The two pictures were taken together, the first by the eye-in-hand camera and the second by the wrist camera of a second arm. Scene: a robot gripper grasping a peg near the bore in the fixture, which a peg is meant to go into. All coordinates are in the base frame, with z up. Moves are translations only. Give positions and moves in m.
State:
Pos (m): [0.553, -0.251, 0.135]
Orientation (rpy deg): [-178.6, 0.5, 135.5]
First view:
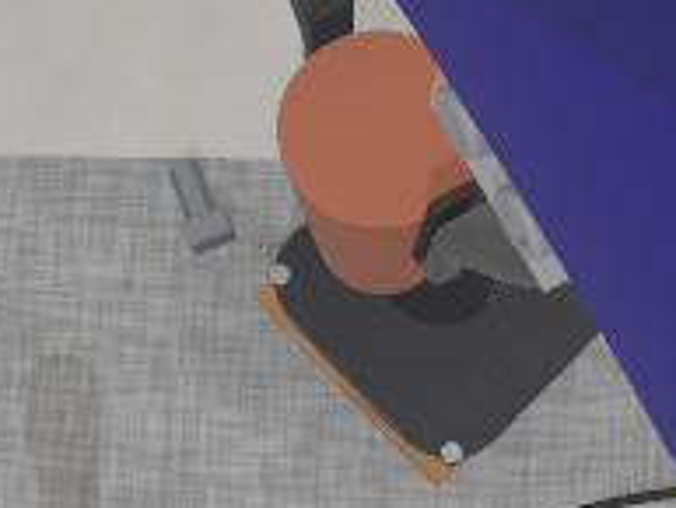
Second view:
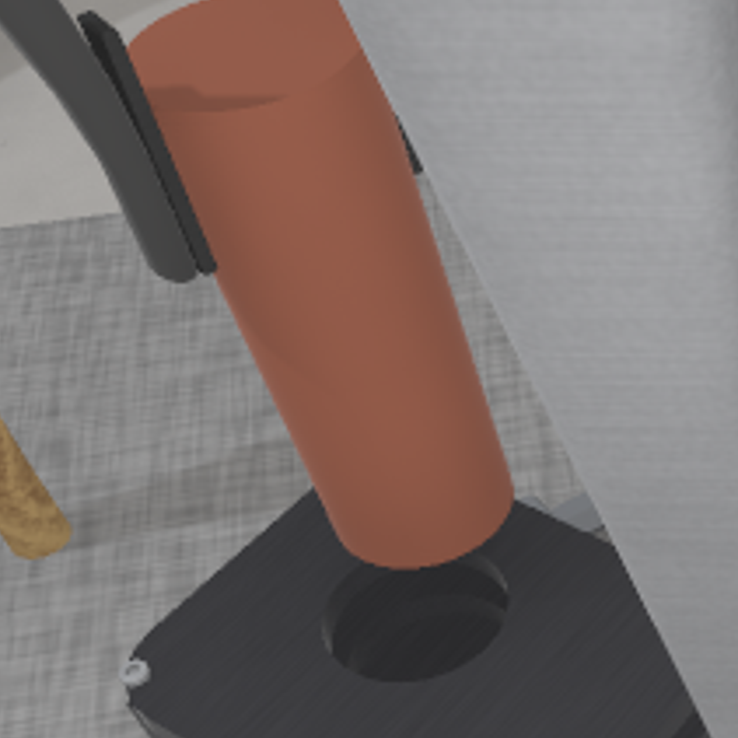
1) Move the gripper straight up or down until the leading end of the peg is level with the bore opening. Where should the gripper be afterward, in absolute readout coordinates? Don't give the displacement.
[0.553, -0.251, 0.124]

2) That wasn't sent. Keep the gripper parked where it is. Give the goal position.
[0.553, -0.251, 0.135]
